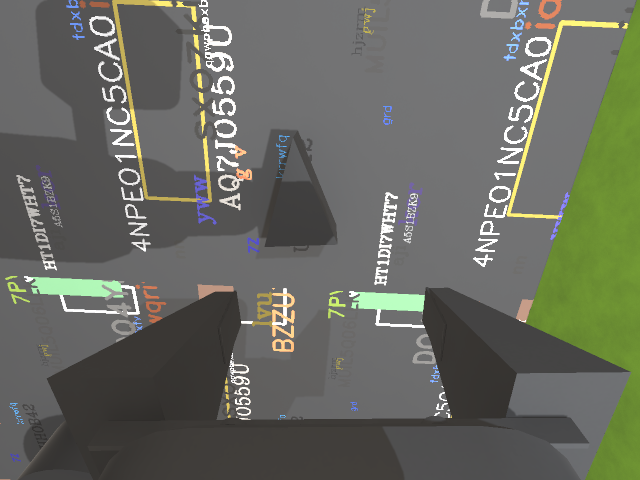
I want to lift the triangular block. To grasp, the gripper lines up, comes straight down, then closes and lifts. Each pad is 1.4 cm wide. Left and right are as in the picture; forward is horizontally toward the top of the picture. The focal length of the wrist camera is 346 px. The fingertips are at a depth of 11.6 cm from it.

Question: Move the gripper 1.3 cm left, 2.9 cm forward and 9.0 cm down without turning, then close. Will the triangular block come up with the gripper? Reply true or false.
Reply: true

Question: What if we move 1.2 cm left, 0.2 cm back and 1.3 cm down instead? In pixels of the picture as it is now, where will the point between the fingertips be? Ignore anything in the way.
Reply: (297, 289)

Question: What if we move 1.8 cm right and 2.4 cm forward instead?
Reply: (390, 241)
